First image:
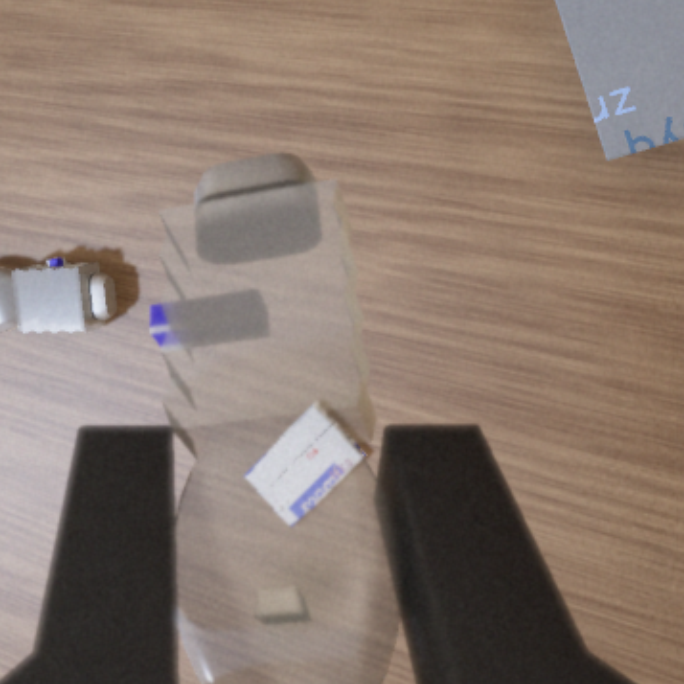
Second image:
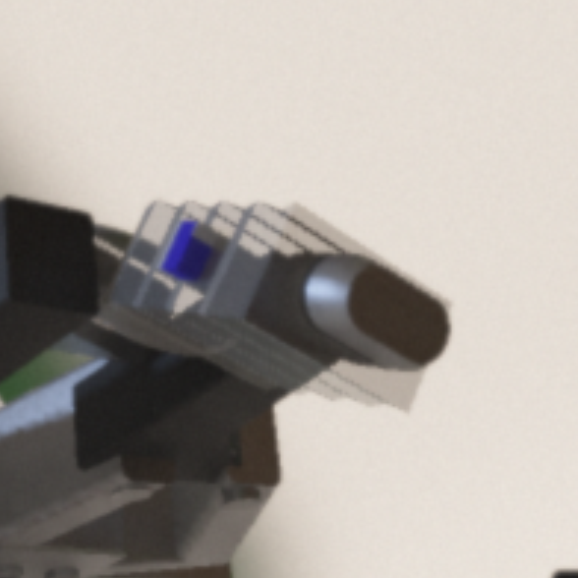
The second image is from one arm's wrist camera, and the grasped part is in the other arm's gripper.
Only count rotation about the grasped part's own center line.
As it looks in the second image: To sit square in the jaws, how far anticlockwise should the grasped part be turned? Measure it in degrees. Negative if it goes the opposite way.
17
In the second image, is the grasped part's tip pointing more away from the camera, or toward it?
Toward
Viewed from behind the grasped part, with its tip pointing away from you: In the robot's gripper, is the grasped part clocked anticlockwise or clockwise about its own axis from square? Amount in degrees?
17 degrees anticlockwise
